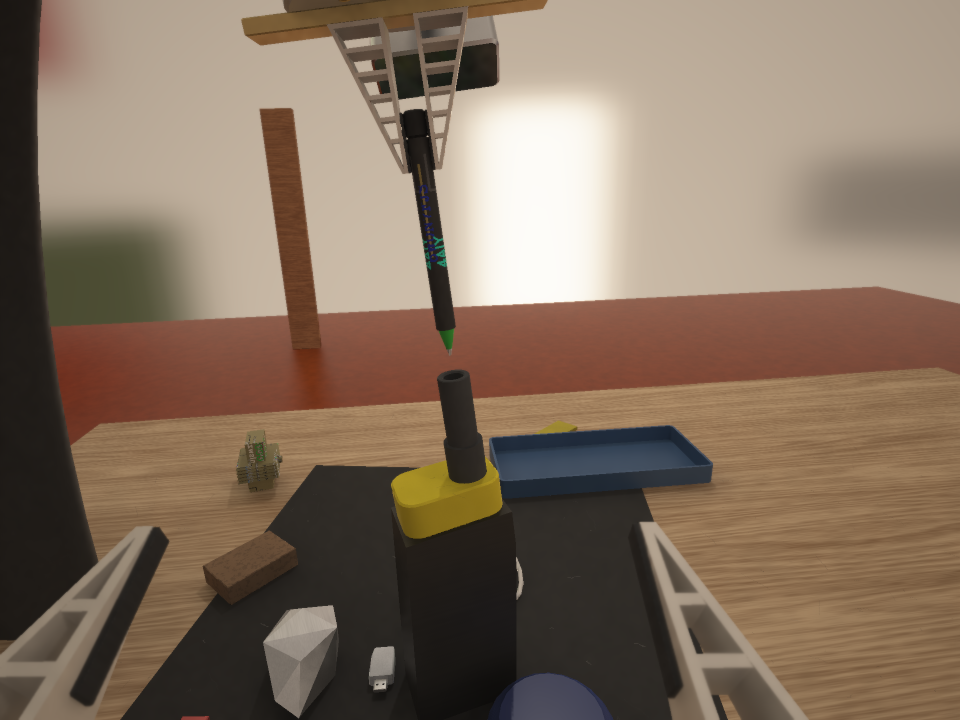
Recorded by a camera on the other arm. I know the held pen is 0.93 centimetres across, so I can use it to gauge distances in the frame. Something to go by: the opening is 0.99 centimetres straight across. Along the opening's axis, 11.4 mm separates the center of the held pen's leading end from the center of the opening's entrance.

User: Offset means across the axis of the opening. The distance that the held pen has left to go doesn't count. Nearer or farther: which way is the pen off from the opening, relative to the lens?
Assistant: Nearer

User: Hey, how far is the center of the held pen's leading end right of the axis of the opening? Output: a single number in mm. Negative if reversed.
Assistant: 0.0

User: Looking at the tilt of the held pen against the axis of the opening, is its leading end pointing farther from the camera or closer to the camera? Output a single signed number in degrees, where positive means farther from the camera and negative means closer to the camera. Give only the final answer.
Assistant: -0.3

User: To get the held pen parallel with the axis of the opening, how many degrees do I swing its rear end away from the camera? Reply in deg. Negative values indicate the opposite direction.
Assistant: -0.3

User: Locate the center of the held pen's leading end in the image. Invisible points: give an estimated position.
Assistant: (450, 355)

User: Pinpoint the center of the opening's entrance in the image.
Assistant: (453, 375)

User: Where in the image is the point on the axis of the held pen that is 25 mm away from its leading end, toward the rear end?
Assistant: (442, 304)

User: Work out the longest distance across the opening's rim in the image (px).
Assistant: 20

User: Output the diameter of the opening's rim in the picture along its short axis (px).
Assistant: 7

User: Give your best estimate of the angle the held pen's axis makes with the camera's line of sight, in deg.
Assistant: 71.4

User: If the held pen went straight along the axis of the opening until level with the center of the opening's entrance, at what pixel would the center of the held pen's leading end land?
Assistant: (453, 377)
